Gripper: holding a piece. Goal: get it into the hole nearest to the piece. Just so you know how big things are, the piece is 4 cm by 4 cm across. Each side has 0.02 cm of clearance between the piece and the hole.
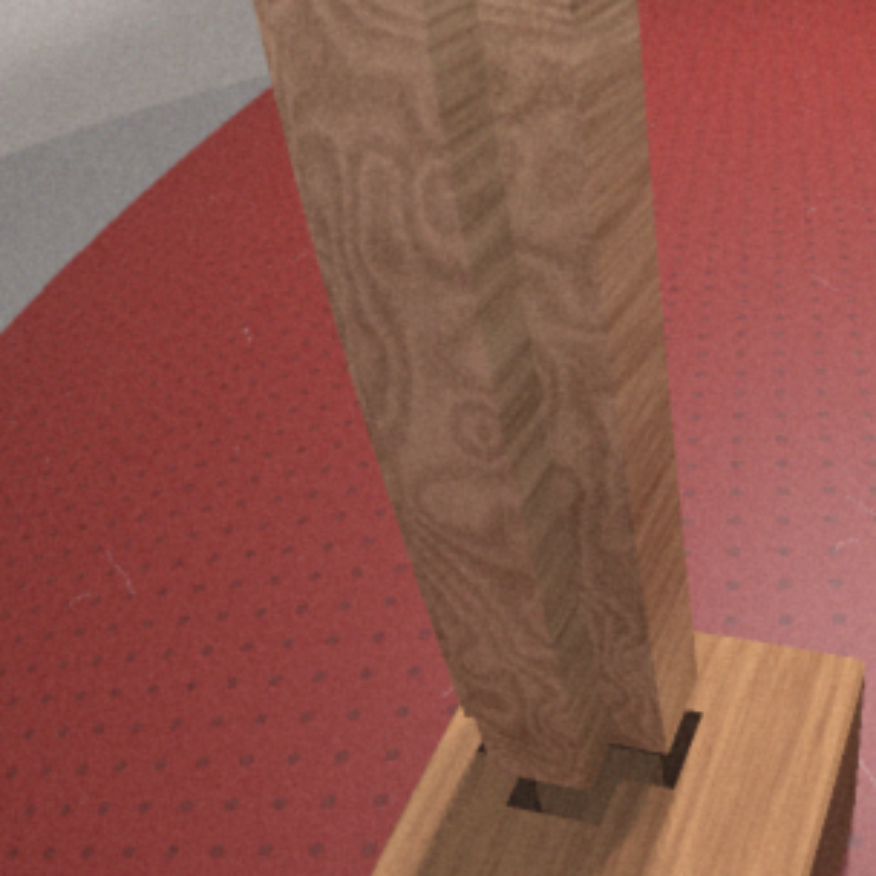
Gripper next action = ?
It's lined up and straight, so push it straight in.

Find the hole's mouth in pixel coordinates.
[589, 731]

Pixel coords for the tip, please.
[580, 696]

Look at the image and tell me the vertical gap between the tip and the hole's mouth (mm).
10.2

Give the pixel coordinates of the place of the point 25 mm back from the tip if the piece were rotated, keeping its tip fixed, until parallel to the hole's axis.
[557, 598]

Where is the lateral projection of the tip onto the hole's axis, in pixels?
[581, 696]

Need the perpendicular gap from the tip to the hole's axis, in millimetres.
0.1

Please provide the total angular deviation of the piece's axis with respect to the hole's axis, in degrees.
0
